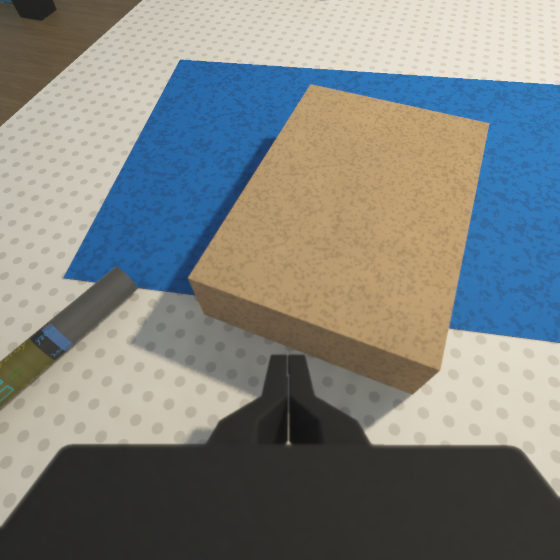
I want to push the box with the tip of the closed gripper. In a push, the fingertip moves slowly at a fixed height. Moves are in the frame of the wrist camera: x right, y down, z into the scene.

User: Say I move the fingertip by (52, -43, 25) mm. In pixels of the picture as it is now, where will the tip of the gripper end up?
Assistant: (401, 267)

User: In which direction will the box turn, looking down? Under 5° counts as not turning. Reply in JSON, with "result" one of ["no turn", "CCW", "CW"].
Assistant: {"result": "CCW"}
